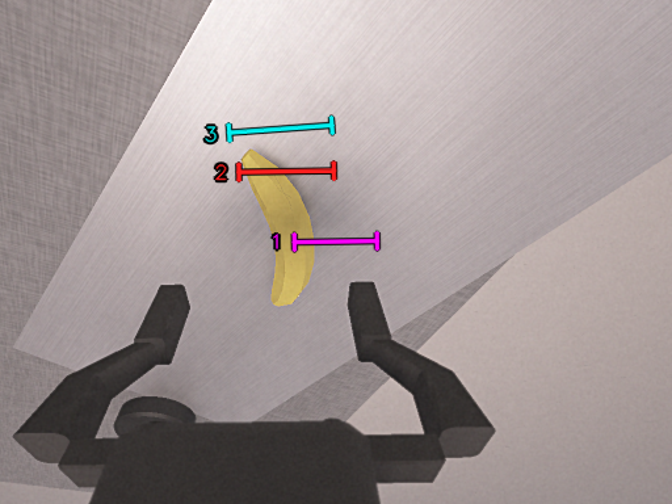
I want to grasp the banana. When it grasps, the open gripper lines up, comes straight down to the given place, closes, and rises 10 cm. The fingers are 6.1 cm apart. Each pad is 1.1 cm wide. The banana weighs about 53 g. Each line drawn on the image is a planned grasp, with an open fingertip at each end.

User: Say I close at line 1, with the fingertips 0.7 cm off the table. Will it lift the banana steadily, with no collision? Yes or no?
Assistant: No
